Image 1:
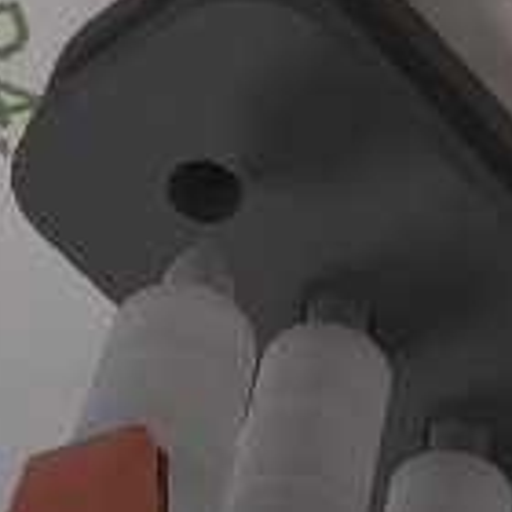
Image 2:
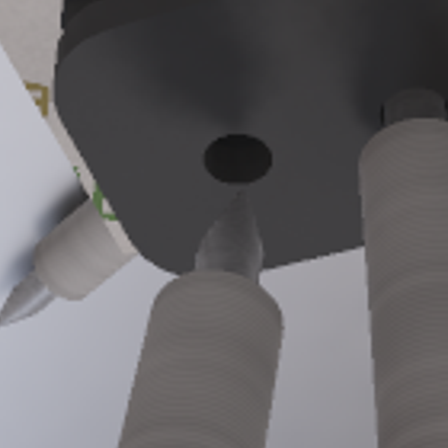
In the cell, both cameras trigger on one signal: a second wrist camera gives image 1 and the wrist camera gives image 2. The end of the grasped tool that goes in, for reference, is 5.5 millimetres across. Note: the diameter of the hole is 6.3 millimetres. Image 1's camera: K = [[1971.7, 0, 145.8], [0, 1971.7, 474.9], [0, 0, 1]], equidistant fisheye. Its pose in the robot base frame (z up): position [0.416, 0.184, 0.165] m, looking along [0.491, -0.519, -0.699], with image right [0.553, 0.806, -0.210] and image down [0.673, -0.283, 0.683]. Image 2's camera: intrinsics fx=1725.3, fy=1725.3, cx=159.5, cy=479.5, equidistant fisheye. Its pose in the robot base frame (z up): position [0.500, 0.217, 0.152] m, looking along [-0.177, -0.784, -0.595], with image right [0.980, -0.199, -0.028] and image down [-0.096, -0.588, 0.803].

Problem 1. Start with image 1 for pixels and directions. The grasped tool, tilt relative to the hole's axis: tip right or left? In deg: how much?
left, 1 degree
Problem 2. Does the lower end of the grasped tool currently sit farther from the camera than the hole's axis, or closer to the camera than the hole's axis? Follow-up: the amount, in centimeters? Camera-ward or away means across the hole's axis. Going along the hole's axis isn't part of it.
closer, 0.08 cm
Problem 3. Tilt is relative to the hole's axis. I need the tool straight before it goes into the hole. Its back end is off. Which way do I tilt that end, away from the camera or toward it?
Away from the camera.
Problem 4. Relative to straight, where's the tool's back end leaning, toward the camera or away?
It's leaning toward the camera.
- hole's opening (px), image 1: (204, 192)
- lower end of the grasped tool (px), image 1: (212, 237)
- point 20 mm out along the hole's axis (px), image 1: (153, 347)
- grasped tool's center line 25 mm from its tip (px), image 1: (165, 407)
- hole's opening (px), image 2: (237, 159)
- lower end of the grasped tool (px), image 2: (243, 193)
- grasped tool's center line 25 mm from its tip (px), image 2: (203, 388)
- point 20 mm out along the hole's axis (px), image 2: (238, 322)
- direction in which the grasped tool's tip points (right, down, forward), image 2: [0.16, -0.72, 0.67]
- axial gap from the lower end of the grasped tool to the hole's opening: 0.64 cm
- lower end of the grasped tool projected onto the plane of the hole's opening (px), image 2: (242, 144)
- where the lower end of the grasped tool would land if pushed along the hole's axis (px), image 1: (227, 191)
